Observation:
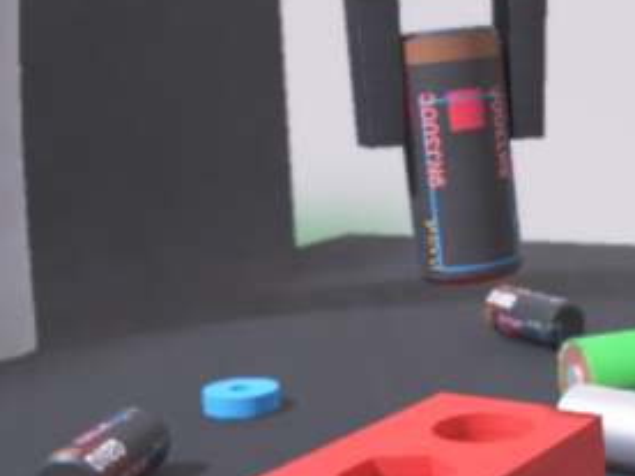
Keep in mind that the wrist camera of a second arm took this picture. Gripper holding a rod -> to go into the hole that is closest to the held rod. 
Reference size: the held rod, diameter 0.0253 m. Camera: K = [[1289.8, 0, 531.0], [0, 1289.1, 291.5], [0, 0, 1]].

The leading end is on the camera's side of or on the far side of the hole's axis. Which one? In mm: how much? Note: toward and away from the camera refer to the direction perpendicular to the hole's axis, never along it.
0.1 mm to the camera's side

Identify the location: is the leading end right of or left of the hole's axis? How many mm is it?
1.5 mm left

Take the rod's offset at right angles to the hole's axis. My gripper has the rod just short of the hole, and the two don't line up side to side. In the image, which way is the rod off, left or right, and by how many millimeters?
Left, 1.5 mm

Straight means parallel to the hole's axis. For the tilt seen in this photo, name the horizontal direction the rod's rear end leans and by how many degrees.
Left, 4°

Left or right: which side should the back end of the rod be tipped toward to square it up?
Right

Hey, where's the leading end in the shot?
x=471, y=276

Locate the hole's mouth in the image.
x=483, y=427

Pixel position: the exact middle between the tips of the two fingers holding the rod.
x=452, y=142

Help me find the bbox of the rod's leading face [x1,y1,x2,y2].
[427, 267, 516, 285]

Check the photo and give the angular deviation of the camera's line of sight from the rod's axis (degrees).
81

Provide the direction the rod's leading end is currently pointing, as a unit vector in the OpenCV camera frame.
[0.11, 0.98, 0.18]

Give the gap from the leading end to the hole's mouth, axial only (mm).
37.5

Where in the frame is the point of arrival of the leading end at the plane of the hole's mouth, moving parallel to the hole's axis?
x=477, y=427
